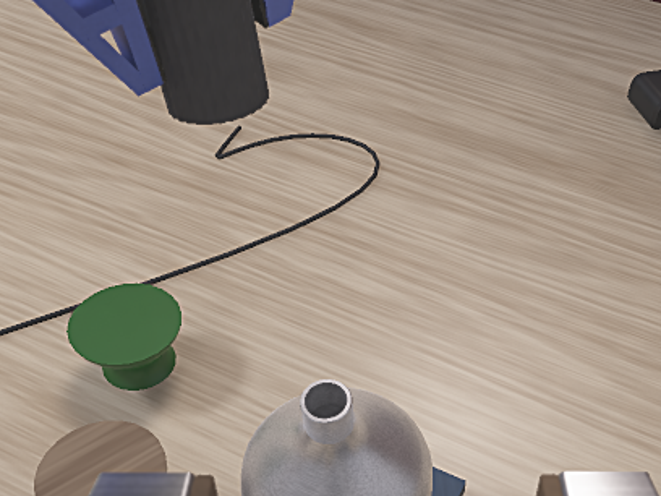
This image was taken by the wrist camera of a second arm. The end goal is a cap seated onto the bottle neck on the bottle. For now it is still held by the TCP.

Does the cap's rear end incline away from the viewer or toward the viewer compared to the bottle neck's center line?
away

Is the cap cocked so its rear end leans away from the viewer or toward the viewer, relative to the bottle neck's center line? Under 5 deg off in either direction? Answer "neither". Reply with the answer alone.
away

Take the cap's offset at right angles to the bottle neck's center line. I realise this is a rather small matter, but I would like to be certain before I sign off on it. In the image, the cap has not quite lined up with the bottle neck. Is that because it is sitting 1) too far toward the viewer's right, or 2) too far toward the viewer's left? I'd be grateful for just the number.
2

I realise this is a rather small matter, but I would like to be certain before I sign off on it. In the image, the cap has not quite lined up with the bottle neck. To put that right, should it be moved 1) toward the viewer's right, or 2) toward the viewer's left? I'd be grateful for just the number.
1

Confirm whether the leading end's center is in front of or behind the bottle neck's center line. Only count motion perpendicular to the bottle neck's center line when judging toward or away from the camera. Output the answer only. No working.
behind

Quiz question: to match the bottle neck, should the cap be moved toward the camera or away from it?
Toward it

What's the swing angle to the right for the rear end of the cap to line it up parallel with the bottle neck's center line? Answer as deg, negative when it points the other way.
+1.4

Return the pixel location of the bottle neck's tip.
[325, 400]

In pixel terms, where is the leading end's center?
[219, 101]

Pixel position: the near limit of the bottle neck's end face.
[330, 422]

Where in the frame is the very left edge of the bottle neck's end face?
[299, 405]

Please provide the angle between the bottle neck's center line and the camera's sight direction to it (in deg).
32.6 deg

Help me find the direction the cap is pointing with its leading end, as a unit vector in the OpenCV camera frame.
[0.06, 0.71, 0.70]

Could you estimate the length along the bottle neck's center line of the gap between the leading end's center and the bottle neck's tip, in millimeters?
70.1 mm

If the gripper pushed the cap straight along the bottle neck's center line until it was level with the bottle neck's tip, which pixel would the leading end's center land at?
[273, 336]
